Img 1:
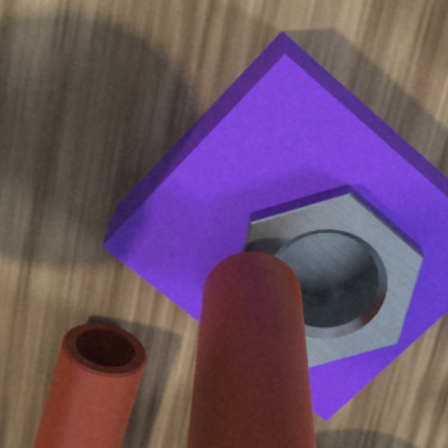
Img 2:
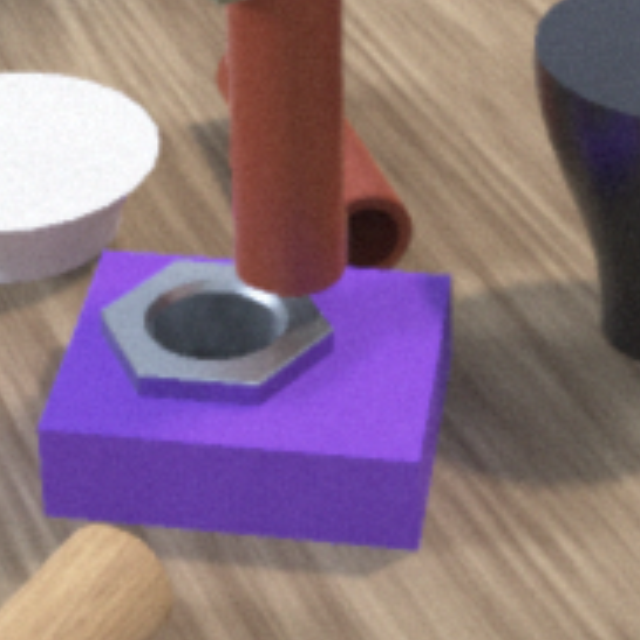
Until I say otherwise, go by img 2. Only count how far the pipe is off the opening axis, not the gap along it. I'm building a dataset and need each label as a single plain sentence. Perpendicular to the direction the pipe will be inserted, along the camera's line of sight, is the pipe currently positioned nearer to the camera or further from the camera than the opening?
It is positioned further from the camera.

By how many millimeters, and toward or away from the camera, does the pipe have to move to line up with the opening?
7.9 mm toward the camera.

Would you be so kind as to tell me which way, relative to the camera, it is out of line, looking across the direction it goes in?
Away from the camera

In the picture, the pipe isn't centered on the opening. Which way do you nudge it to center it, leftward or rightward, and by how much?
Leftward, 14.5 mm

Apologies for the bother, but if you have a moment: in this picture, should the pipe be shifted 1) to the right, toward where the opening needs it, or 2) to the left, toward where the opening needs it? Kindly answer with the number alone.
2
